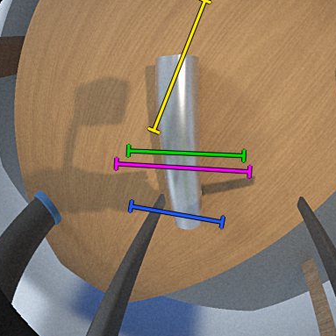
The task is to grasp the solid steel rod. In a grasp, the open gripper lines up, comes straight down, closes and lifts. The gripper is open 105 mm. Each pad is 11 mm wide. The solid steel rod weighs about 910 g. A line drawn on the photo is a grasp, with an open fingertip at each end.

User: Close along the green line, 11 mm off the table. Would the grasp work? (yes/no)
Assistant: yes
